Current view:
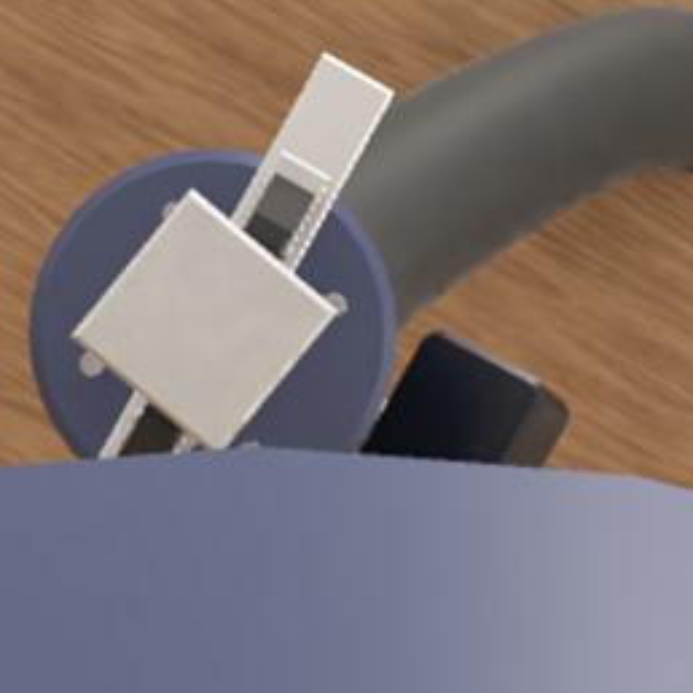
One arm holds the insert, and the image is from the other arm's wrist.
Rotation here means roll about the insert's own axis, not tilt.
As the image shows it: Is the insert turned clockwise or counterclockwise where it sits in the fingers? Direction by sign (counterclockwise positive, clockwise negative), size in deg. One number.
-10
